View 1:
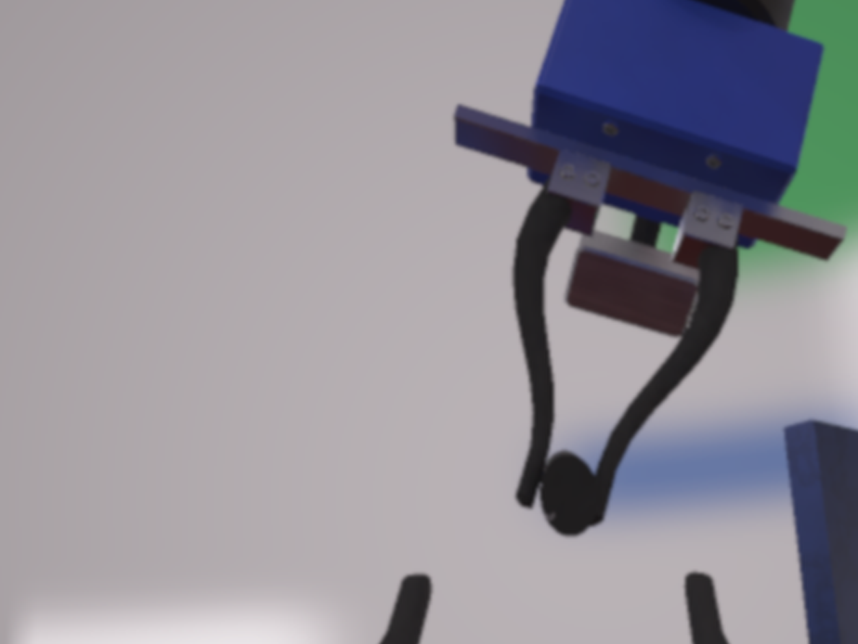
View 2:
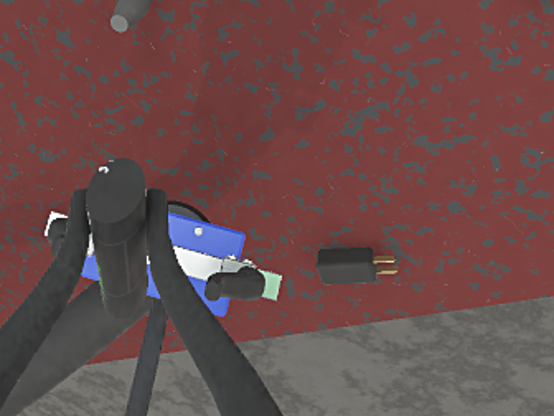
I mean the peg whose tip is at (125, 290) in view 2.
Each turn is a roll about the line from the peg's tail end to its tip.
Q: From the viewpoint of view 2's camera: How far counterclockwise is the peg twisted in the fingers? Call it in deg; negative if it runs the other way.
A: -20

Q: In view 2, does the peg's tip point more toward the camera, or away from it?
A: Away

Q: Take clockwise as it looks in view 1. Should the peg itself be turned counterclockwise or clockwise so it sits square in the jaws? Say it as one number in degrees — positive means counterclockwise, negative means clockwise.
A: -20
